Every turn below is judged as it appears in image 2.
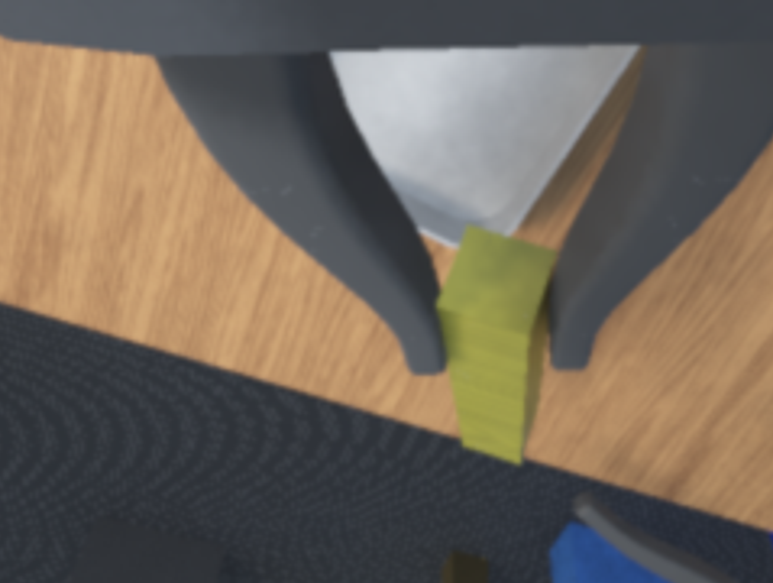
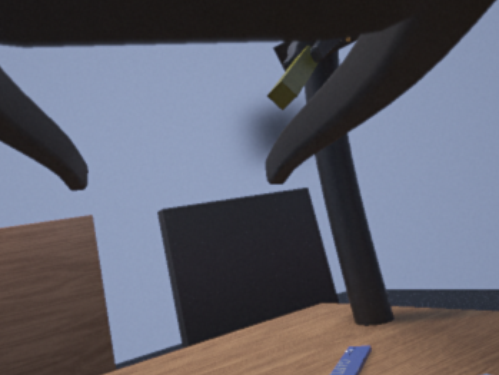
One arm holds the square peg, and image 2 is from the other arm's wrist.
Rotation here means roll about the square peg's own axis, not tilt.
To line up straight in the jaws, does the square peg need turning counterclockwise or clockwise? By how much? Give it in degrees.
20° clockwise
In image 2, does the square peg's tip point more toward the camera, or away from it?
Toward
